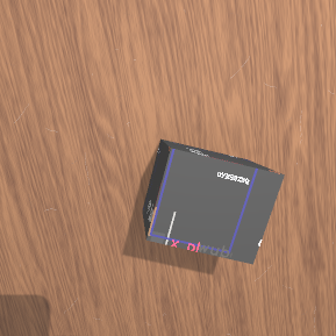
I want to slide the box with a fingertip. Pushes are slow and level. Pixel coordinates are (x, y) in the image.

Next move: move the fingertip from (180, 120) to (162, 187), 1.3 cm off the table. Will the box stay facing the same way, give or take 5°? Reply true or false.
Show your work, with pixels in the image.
In the image, it goes mostly down.
The center of mass is at (202, 195). Projected to the push's height, it's at (196, 189).
The push's line passes left of the center of mass.
Pushing down, left of the center of mass, turns it counterclockwise.
Answer: false
